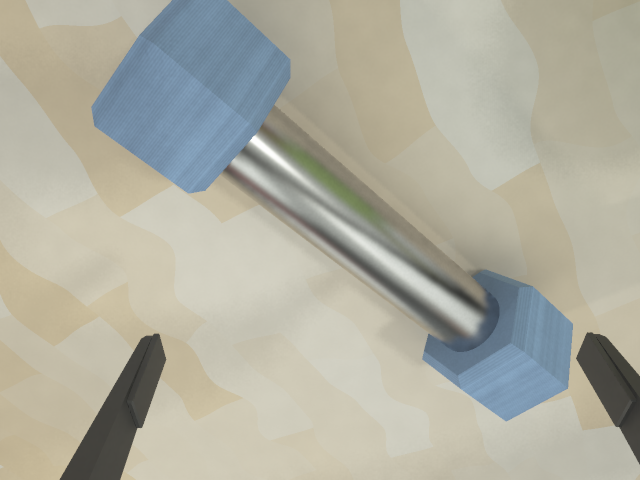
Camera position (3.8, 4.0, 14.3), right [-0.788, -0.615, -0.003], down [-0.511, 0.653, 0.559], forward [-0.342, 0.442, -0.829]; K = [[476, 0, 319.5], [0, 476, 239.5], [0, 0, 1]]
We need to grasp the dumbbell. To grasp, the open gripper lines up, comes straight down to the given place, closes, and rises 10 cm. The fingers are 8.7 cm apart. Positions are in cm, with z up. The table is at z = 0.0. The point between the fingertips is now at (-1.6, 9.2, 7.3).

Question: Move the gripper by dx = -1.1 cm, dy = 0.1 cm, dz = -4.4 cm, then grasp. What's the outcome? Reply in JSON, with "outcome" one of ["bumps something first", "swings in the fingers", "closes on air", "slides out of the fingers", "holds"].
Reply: {"outcome": "slides out of the fingers"}

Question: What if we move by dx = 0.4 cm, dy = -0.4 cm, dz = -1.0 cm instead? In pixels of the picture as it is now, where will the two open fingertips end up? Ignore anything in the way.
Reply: (167, 294) and (564, 292)
